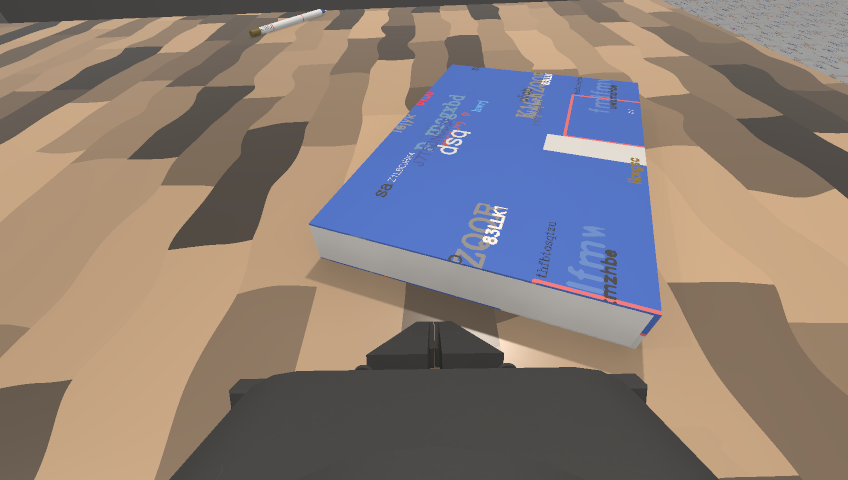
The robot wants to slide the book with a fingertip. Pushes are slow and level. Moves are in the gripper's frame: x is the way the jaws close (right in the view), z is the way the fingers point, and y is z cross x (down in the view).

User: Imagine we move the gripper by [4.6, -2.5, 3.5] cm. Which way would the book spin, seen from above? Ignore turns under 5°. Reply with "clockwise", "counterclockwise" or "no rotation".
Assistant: counterclockwise

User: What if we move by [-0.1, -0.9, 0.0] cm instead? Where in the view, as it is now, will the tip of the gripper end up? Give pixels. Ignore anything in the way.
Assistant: [431, 309]
